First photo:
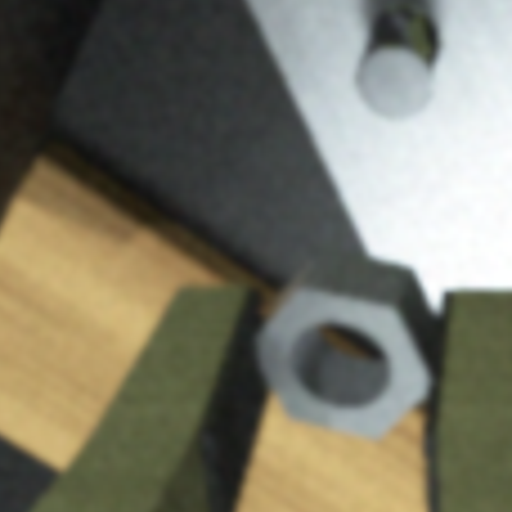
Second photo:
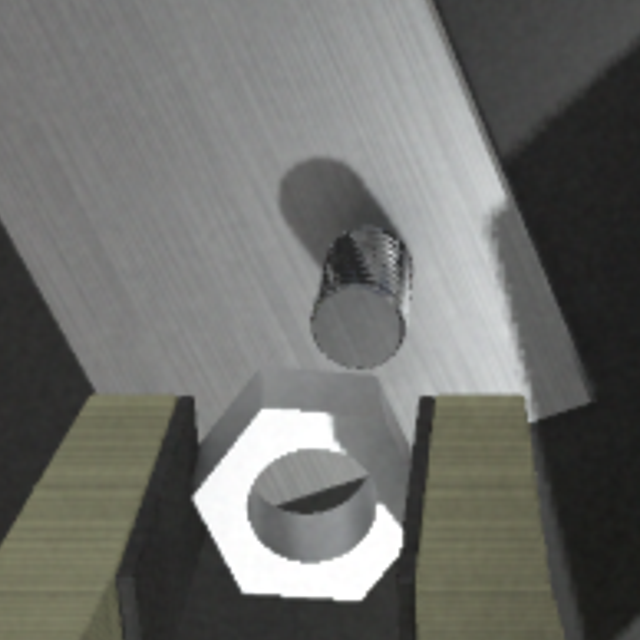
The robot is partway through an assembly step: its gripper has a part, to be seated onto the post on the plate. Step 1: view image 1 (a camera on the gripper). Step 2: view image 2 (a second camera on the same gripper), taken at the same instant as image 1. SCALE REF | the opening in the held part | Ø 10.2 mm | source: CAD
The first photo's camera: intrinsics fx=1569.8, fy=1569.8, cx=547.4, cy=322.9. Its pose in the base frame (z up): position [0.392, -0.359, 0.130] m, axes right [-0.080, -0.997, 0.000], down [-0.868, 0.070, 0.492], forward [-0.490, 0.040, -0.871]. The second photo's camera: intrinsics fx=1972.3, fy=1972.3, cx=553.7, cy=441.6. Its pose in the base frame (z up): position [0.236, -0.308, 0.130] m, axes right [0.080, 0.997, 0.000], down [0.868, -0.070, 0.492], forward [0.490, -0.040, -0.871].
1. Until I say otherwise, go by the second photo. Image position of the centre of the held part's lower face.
[308, 458]
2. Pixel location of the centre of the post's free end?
[357, 328]
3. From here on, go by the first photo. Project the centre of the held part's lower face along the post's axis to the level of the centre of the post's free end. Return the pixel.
[397, 152]
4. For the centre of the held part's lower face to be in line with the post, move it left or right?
Left
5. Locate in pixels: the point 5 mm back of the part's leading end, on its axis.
[349, 346]
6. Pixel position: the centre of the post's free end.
[395, 83]
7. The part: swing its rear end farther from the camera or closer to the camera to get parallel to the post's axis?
Closer
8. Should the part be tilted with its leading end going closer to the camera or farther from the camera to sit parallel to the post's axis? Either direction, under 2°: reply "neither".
Farther
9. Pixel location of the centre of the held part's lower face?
[362, 319]
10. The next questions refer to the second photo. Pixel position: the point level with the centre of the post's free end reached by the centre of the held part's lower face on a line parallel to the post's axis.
[354, 246]
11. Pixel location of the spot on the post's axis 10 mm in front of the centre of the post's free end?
[348, 373]
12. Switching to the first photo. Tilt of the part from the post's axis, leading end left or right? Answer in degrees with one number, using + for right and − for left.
8
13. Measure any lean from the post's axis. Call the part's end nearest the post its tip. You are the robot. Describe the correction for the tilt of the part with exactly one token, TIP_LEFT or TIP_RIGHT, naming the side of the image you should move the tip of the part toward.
TIP_LEFT
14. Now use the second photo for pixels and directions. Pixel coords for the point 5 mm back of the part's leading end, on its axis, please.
[310, 486]
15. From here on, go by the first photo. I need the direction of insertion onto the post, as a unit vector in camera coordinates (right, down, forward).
[0.00, -0.49, 0.87]
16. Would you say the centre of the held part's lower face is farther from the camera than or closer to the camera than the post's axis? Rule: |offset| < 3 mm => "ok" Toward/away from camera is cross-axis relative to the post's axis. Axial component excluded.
Farther
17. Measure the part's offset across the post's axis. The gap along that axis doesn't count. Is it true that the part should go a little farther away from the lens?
No
